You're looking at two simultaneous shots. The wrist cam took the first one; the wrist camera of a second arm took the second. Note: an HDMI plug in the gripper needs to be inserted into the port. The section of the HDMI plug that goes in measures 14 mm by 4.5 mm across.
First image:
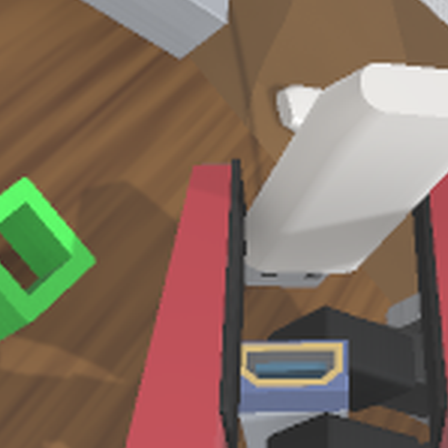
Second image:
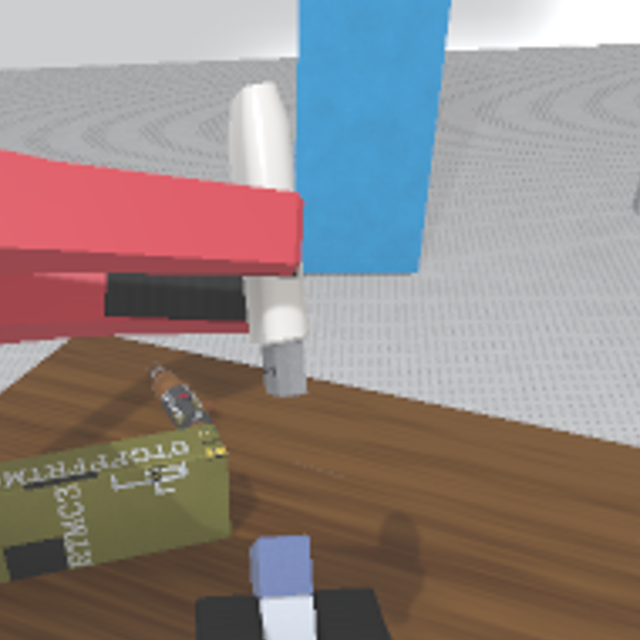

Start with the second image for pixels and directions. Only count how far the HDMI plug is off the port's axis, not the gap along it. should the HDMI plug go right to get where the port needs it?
no

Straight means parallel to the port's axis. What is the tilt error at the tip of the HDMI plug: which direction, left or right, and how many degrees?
Right, 2.5°

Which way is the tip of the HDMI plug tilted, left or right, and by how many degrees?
Right, 2.5 degrees

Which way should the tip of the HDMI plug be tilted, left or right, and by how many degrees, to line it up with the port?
Left, 2.5 degrees

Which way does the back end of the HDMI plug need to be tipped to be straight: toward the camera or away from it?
The back end needs to be tipped away from the camera.

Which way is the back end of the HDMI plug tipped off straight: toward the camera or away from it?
The back end is tipped toward the camera.
